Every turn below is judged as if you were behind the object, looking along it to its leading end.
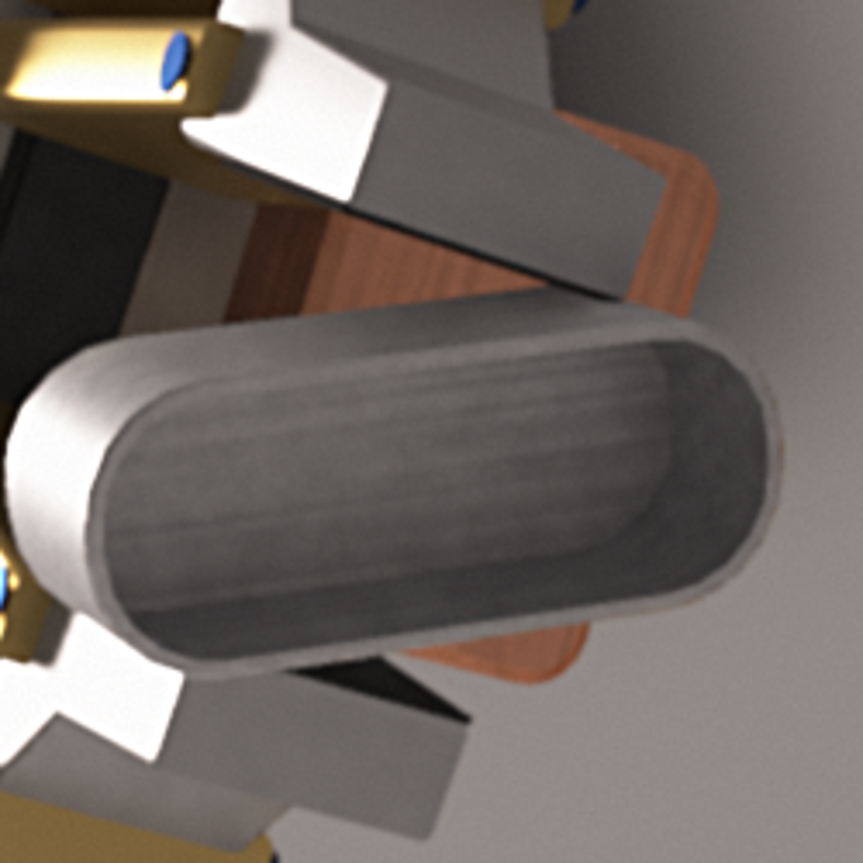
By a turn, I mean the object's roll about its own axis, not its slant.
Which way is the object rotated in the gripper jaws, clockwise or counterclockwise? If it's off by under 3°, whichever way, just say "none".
Clockwise
